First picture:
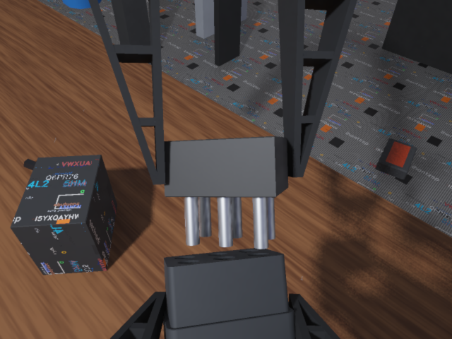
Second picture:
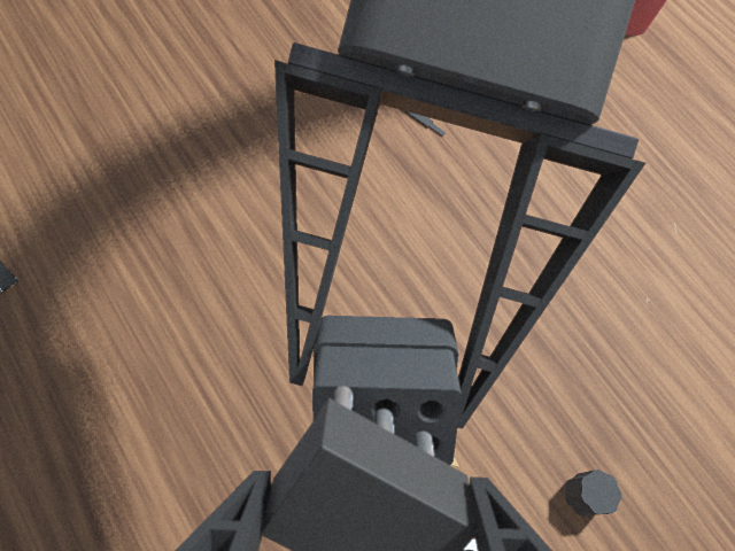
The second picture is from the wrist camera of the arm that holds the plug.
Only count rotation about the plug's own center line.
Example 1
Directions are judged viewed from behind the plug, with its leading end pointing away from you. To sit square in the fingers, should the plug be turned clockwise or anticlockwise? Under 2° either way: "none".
Anticlockwise
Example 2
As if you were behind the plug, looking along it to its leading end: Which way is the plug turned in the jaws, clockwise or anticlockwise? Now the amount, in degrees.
Clockwise, 31°
